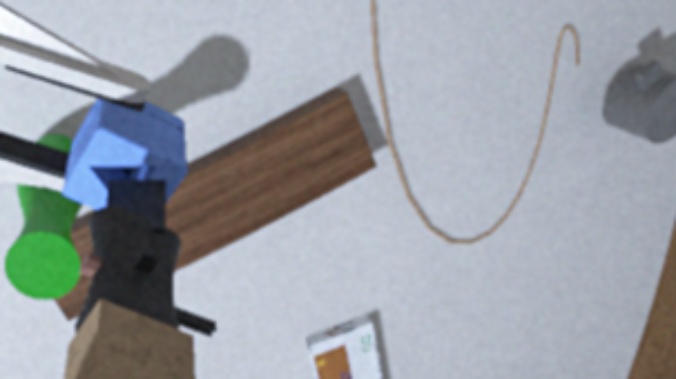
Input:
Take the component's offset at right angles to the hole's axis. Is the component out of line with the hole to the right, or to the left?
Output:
right

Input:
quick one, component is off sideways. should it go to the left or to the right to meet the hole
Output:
to the left

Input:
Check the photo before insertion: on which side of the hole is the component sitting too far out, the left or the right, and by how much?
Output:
The right, 3.4 mm

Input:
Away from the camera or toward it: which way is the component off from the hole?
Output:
away

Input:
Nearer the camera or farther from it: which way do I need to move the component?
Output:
Nearer the camera.

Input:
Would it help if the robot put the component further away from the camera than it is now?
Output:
No
